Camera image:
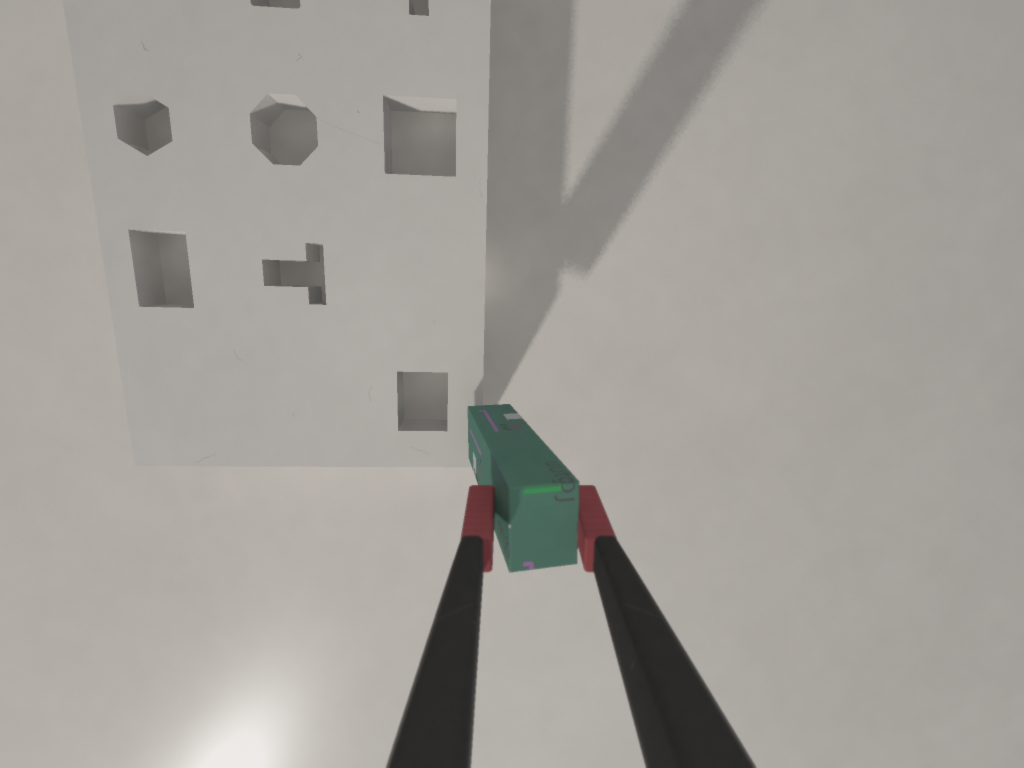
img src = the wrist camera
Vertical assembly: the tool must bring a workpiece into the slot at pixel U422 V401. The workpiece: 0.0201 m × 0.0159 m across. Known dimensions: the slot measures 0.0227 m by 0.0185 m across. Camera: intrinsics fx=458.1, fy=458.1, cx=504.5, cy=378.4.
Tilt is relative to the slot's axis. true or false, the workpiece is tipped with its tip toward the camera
false
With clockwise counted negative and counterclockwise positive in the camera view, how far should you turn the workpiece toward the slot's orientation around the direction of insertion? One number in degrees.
-2°
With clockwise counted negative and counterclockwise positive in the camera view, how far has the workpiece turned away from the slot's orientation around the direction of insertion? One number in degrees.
+2°
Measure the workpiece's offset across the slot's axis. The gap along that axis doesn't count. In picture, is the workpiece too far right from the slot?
Yes
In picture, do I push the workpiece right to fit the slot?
No
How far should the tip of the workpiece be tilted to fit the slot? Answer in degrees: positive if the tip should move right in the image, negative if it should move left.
+8°
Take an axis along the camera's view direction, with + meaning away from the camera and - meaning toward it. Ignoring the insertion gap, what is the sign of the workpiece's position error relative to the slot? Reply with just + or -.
+
